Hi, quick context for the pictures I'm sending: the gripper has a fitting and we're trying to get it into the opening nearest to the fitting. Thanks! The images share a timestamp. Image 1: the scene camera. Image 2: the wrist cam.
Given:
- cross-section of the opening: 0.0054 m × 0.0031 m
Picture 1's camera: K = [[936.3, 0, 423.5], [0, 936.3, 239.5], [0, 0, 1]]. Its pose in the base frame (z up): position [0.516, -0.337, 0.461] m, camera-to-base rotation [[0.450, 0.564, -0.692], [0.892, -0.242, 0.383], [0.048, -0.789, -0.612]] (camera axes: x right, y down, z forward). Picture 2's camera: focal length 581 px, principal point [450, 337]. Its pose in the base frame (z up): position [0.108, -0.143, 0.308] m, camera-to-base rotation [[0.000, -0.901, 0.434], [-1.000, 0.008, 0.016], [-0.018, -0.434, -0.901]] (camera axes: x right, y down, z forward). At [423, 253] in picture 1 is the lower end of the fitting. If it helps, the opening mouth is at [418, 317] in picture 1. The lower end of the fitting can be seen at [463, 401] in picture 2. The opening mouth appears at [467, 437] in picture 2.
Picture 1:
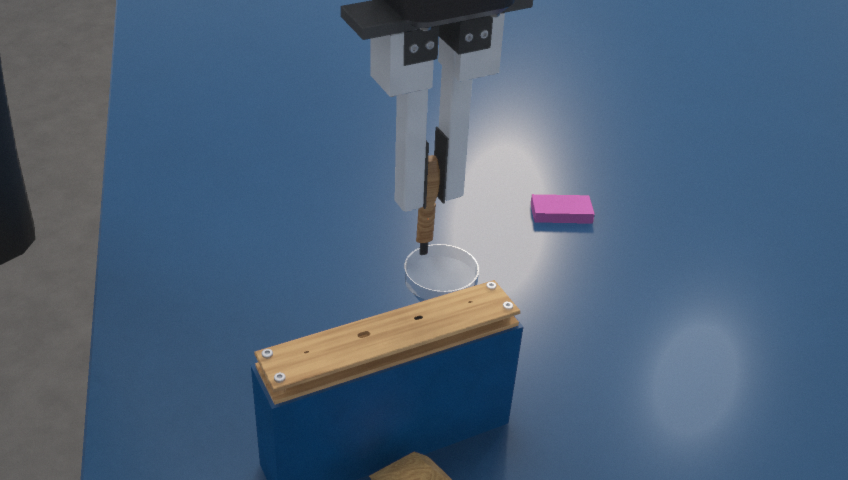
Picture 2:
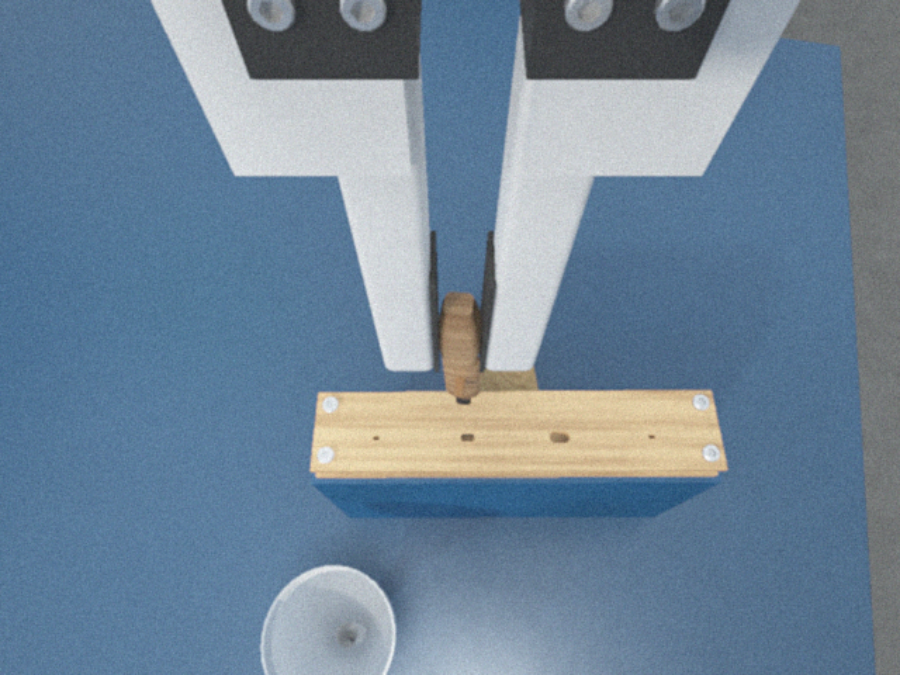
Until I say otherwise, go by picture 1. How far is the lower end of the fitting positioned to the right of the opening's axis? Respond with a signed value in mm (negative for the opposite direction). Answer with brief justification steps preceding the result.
Tip at [423, 253], opening at [418, 317]
Gap along the axis ≈ 45.3 mm
Pushed straight in, it lands at [419, 315]
Its miss has a component of 1.1 px to the right
Scale that way ≈ 1.74 px/mm
Offset = 1.1 / 1.74 = 0.6 mm
So: 0.6

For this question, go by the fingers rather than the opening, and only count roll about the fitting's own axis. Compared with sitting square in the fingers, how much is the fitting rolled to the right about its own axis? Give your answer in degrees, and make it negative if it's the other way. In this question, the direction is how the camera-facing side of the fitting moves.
-8

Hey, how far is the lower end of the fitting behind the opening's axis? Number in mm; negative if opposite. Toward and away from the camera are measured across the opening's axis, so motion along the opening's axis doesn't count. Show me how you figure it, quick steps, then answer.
Picture 1: tip at [423, 253], opening at [418, 317]
Picture 2: tip at [463, 401], opening at [467, 437]
Let g be the gap along the axis, d the offset away from picture 1's camera, and s the offset to the right in picture 1
s ≈ 0.6 mm
In picture 1 it looks 34.9 mm out along the axis: 0.74 g + 0.68 d = 34.9
In picture 2 it looks 10.7 mm out along the axis: 0.28 g - 0.86 d + 0.43 s = 10.7
Solving: g = 44.9 mm, d = 2.5 mm
So: 2.5

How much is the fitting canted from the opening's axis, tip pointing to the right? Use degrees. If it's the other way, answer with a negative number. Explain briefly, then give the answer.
Tip at [423, 253]
50 mm back along its center line: [429, 176]
If it were straight, that would be at [428, 177]
The difference has a component of 1.2 px to the right
At about 1.95 px/mm, that's 1.2 / 1.95 = 0.6 mm
Its tail end leans asin(0.6 / 50) = 1° that way, so its tip points to the left
So: -1

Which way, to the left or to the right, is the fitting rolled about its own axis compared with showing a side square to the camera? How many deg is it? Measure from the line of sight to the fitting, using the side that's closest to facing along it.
Unclear from this view: somewhere between 3° left and 39° right. A closer look or another angle would help.
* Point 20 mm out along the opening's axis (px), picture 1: [420, 291]
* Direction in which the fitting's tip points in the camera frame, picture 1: [-0.06, 0.80, 0.60]
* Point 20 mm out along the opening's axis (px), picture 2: [468, 421]
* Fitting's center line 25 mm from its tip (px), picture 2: [461, 369]
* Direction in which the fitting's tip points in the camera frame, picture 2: [0.04, 0.43, 0.90]
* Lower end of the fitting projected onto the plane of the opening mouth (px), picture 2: [463, 442]

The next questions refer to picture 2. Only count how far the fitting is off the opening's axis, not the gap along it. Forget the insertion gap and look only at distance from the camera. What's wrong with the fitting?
Too close to the camera.
